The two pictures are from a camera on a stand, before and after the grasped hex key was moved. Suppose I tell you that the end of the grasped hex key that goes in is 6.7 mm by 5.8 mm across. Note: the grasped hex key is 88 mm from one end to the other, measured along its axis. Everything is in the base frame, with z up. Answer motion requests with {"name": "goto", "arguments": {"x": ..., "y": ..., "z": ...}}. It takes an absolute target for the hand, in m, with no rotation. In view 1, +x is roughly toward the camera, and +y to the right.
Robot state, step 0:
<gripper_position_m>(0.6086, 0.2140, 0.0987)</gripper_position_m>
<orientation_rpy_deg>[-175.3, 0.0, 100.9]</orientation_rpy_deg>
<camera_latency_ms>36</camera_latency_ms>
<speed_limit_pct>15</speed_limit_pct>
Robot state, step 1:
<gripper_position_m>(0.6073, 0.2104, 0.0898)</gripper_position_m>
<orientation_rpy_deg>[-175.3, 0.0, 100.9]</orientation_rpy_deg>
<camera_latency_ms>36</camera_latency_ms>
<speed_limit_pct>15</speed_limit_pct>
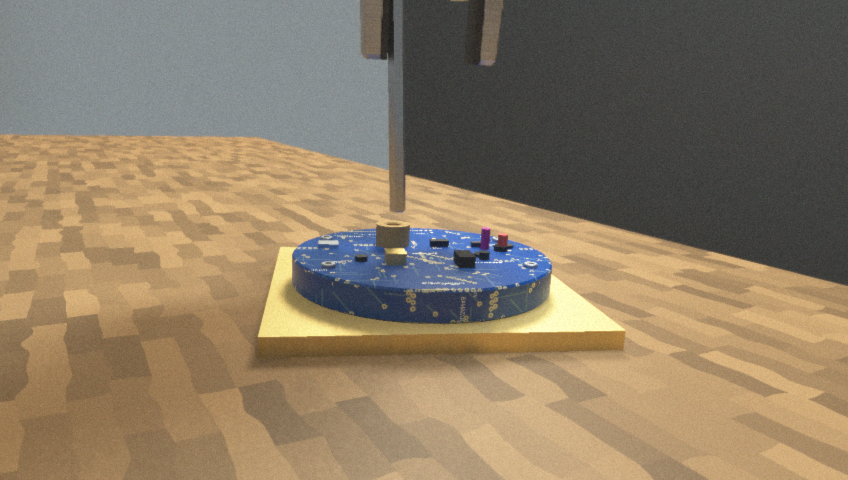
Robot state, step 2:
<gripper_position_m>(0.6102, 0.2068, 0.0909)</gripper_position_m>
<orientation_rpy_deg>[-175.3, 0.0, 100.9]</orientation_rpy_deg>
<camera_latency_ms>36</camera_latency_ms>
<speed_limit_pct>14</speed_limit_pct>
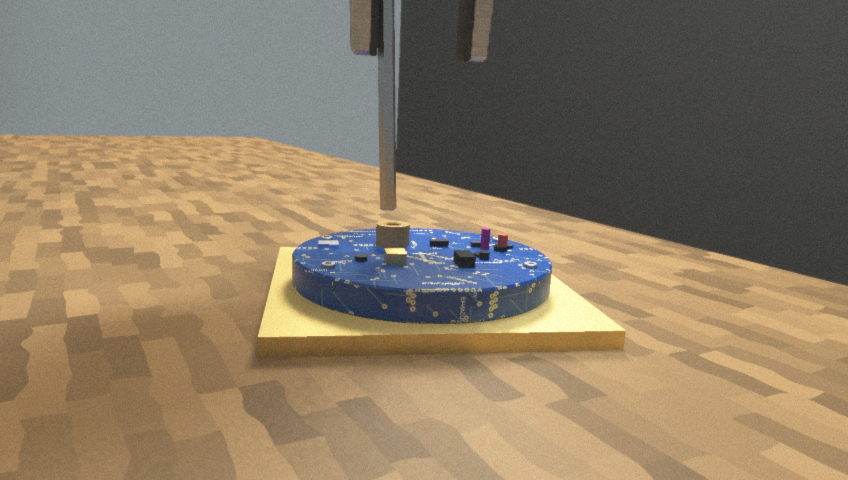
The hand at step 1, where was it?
(0.6073, 0.2104, 0.0898)
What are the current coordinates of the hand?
(0.6102, 0.2068, 0.0909)
